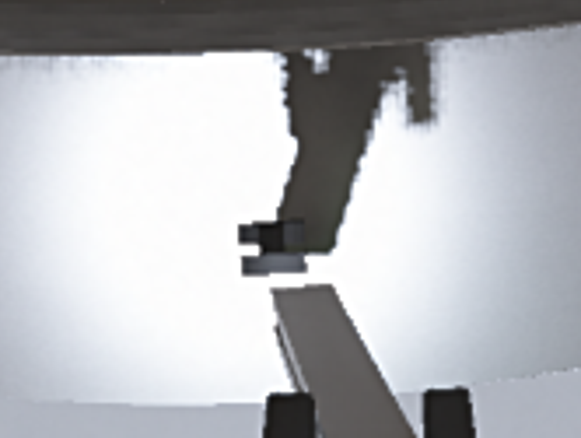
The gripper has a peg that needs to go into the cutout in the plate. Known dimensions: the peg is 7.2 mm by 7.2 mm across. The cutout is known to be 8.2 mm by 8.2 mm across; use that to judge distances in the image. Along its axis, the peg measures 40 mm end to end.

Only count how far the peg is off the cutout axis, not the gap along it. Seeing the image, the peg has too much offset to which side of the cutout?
The right
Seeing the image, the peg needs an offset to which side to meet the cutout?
The left
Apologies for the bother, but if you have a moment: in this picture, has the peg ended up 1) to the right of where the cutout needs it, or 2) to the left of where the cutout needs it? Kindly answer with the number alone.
1
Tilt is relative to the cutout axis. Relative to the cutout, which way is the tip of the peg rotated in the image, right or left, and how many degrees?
Left, 8 degrees
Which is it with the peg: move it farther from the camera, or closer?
Move it closer to the camera, 3.3 mm.
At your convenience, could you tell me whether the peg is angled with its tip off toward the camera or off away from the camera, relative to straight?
Away
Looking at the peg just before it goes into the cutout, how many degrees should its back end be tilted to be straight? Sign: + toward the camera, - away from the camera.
-8°
